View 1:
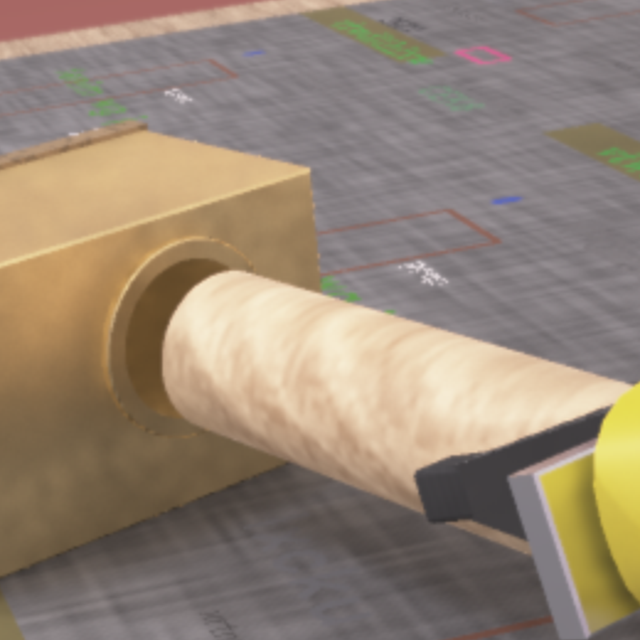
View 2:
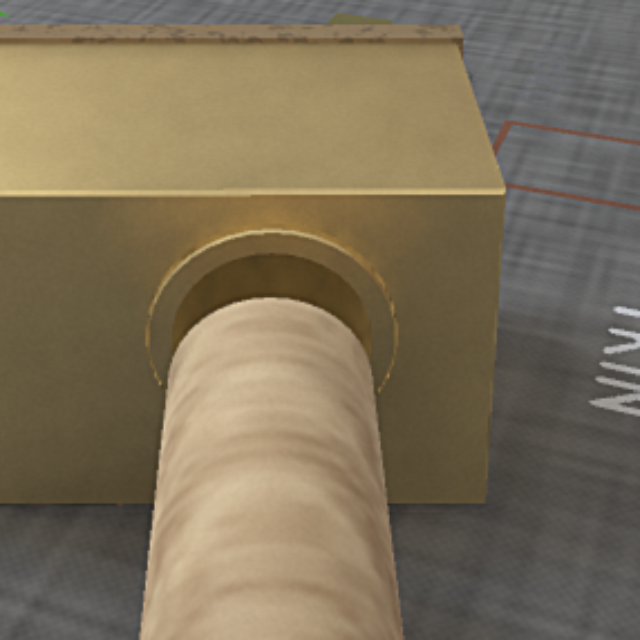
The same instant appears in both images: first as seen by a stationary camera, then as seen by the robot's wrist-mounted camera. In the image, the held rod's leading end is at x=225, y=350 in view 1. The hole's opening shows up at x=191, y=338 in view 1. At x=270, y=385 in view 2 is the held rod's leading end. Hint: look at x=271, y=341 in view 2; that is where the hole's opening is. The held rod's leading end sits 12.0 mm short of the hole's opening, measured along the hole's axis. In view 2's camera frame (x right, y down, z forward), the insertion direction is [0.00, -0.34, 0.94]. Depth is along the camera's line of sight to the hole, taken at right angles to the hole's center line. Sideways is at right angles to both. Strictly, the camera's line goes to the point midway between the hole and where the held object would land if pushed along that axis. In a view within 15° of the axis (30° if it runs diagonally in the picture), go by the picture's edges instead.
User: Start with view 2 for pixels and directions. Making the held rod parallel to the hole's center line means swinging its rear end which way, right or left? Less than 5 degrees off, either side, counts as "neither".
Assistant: neither

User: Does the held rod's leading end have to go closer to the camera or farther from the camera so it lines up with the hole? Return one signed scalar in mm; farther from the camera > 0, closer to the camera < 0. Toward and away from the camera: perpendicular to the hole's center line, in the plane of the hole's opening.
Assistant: 0.2

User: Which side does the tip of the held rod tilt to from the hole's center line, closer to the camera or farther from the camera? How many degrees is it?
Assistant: 0 degrees
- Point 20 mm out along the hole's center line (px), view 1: x=251, y=358
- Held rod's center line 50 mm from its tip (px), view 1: x=394, y=407
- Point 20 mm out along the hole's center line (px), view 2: x=272, y=419
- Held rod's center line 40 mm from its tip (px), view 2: x=271, y=580
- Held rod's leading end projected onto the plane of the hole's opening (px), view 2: x=270, y=340
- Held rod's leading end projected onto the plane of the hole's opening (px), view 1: x=189, y=337
